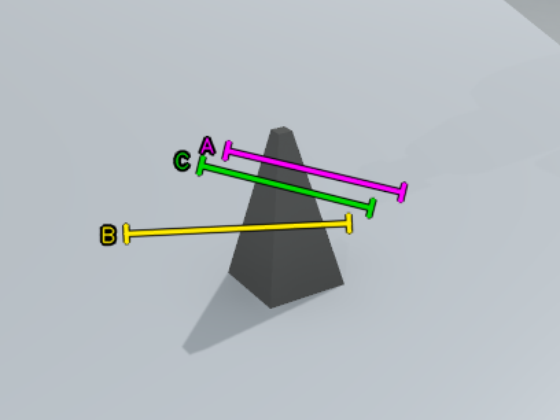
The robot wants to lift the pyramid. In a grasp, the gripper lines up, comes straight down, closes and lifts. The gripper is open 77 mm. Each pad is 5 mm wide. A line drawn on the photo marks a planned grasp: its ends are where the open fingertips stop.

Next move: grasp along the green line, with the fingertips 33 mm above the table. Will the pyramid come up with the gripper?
No
